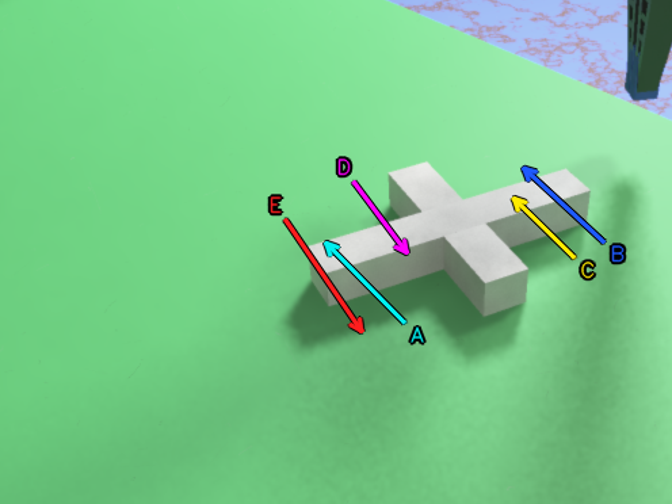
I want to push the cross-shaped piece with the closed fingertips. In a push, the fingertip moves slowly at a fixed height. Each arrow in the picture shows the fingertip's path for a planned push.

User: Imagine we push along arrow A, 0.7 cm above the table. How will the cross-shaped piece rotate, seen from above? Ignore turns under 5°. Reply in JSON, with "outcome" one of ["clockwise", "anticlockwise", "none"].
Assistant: {"outcome": "clockwise"}
